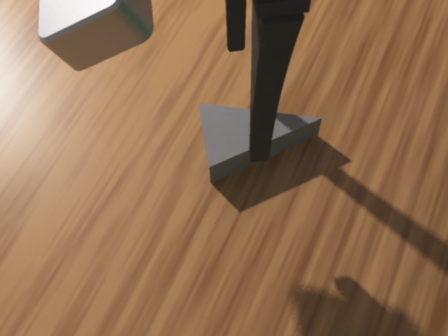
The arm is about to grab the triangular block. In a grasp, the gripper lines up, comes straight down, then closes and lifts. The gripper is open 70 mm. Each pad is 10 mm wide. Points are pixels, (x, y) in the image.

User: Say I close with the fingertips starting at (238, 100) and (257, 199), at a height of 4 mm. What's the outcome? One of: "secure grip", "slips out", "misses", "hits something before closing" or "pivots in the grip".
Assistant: secure grip
